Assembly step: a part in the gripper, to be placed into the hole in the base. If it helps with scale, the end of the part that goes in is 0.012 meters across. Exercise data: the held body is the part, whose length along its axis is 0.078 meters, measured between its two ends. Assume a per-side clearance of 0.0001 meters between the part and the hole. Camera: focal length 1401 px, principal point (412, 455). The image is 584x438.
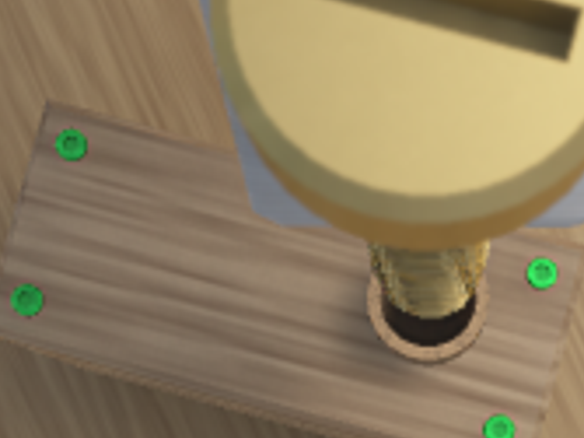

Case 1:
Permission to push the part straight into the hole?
Yes. It's lined up and straight, so push it straight in.
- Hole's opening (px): (428, 298)
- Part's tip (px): (428, 262)
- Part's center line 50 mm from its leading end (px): (428, 139)
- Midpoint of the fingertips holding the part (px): (429, 211)
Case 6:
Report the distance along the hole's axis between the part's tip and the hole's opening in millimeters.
Can't tell exactly from nearly end-on: about 15 to 33 mm. A look from the side would help.
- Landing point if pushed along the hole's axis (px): (428, 298)
